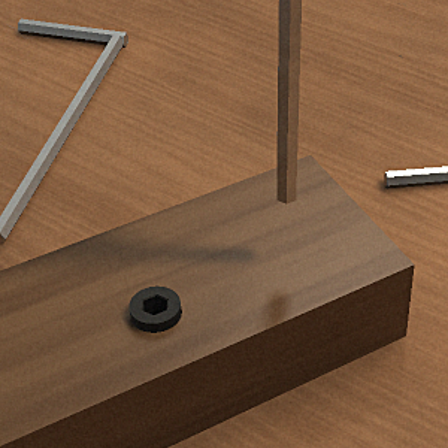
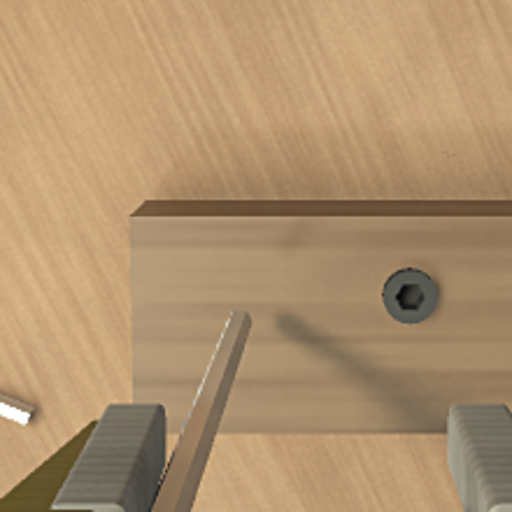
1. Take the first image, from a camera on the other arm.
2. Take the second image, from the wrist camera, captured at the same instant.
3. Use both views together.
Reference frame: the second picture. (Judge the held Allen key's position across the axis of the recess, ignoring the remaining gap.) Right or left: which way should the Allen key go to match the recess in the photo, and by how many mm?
Right, 27.3 mm
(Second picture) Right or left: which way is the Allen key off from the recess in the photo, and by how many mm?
Left, 27.3 mm
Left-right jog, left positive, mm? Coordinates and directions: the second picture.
-27.3 mm
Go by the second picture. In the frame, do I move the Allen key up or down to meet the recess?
up
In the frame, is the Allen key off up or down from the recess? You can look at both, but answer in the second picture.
down
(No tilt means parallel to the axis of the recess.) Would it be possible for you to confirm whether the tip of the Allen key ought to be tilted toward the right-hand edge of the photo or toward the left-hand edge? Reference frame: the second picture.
It ought to be tilted toward the left-hand edge.
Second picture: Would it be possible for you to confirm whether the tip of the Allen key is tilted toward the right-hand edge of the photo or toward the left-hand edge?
It is tilted toward the right-hand edge.
